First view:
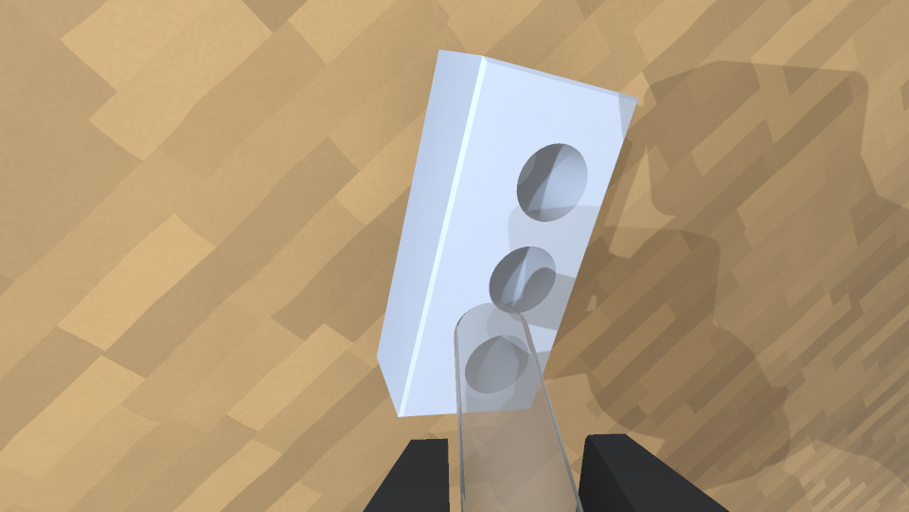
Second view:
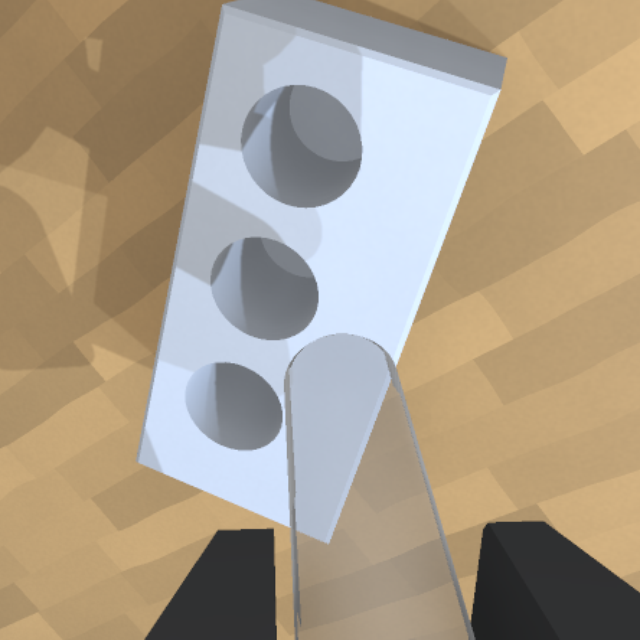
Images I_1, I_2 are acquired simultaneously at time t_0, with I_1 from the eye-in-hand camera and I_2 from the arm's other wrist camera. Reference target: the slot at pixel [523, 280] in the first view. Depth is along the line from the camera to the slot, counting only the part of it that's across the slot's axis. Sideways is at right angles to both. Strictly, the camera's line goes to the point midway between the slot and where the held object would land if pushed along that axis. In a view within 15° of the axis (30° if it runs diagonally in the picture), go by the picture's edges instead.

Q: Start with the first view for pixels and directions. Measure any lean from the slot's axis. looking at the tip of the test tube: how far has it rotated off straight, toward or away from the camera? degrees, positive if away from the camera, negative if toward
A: +12°
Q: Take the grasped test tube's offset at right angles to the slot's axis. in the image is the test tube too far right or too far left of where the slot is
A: too far left
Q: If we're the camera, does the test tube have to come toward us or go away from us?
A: away from us
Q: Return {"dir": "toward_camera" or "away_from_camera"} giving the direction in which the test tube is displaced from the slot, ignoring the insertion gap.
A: {"dir": "toward_camera"}
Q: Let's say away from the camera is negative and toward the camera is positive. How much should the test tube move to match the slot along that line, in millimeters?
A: -8.4 mm
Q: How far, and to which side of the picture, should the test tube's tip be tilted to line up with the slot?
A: 14° to the left
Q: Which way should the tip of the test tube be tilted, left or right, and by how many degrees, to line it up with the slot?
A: Left, 14 degrees
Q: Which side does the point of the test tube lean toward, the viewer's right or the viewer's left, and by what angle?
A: The viewer's right, 14°
